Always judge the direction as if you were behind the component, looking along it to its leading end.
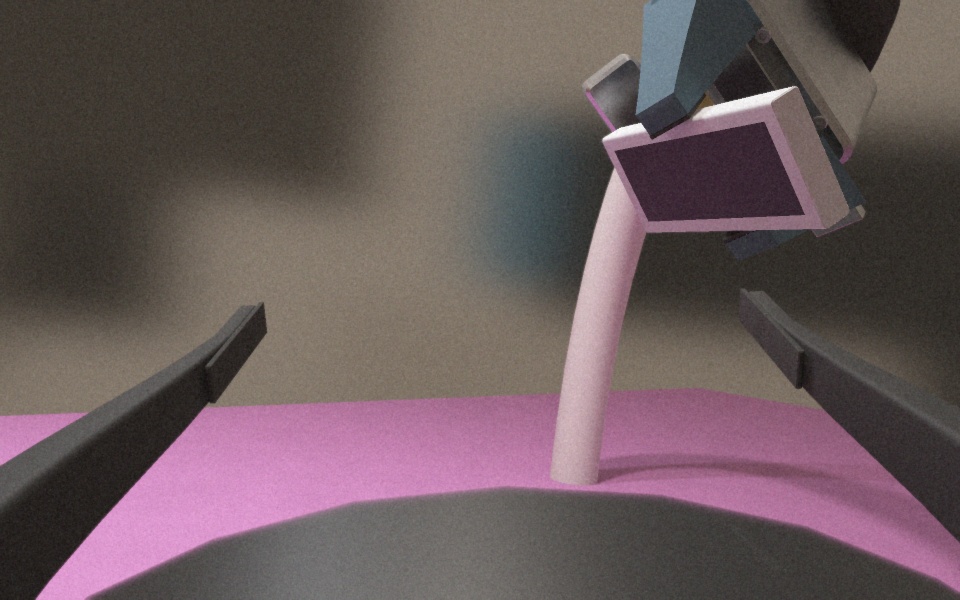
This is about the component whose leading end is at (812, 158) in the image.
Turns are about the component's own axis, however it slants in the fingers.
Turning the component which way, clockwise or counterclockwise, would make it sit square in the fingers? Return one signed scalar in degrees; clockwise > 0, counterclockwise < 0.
9
